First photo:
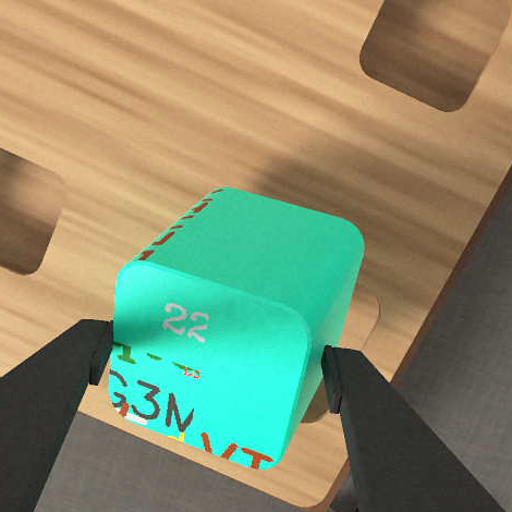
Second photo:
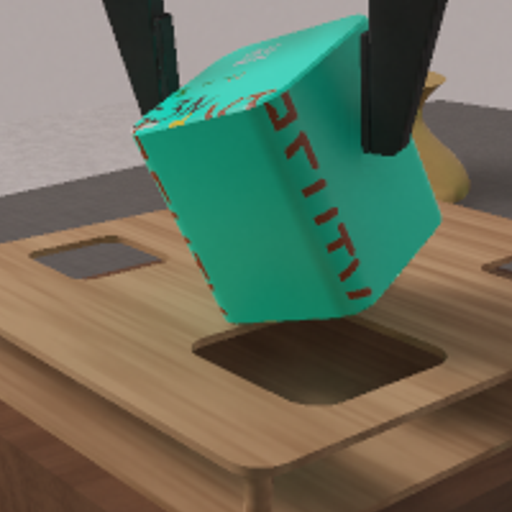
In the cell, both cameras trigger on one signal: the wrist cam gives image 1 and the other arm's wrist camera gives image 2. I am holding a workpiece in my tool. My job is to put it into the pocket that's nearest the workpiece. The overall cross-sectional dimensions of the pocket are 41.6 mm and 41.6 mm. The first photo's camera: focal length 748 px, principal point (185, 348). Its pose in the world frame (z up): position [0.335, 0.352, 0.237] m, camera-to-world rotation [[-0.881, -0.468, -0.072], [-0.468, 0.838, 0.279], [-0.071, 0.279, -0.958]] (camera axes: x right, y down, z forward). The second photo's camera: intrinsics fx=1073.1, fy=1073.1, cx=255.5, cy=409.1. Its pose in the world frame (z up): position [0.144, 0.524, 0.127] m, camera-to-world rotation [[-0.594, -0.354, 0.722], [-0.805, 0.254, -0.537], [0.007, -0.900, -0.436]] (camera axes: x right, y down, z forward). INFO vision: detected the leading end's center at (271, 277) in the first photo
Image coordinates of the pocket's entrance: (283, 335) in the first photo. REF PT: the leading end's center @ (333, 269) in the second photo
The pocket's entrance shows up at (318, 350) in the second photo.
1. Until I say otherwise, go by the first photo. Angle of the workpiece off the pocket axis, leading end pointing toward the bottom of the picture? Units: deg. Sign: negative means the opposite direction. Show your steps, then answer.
Leading end at (271, 277)
30 mm back along its center line: (227, 334)
If it were straight, that would be at (276, 304)
The difference has a component of 34.0 px toward the bottom of the picture
At about 4.57 px/mm, that's 34.0 / 4.57 = 7.4 mm
Its rear end leans asin(7.4 / 30) = 14° that way, so its leading end points toward the top of the picture
=> -14
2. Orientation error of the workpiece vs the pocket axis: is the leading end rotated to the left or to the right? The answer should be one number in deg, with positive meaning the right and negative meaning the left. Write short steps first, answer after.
Leading end at (271, 277)
30 mm back along its center line: (227, 334)
If it were straight, that would be at (276, 304)
The difference has a component of 47.9 px to the left
At about 4.73 px/mm, that's 47.9 / 4.73 = 10.1 mm
Its rear end leans asin(10.1 / 30) = 20° that way, so its leading end points to the right
=> 20
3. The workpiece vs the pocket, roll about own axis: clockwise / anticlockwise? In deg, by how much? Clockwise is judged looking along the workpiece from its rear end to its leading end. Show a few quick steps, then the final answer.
Across its leading end, its midline runs from (198, 255) to (347, 301)
Matched to the pocket, that would run from (202, 240) to (341, 316)
So it's rolled about 13° anticlockwise
=> 13° anticlockwise
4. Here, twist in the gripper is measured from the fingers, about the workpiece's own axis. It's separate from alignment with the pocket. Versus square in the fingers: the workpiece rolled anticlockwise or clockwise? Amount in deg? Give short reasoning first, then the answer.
Across its leading end, its midline runs from (198, 255) to (347, 301)
Square in the fingers, that would run from (198, 258) to (348, 298)
So it's rolled about 3° clockwise
=> 3° clockwise
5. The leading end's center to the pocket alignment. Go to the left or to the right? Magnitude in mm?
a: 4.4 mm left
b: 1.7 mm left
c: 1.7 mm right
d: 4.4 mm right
d
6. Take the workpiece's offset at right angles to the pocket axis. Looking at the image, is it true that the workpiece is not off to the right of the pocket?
Yes
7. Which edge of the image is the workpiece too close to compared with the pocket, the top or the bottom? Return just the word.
top
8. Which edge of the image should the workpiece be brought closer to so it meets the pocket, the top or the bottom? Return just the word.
bottom
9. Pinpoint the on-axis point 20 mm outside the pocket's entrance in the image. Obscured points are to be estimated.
(288, 357)
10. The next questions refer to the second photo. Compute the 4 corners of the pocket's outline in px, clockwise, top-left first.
(176, 345), (321, 301), (462, 356), (314, 413)
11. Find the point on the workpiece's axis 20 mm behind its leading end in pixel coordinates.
(297, 187)
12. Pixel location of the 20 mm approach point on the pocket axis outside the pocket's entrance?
(321, 257)
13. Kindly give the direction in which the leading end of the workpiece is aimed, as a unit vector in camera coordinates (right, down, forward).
[0.41, 0.79, 0.47]
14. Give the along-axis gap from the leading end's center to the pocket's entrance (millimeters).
11.5
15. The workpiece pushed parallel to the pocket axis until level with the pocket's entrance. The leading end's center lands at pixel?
(331, 319)
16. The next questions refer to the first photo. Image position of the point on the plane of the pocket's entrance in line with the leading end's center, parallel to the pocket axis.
(269, 269)
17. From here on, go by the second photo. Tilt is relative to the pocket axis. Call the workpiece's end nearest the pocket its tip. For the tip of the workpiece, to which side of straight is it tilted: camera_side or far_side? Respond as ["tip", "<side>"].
["tip", "far_side"]
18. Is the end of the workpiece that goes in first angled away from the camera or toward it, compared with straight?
away
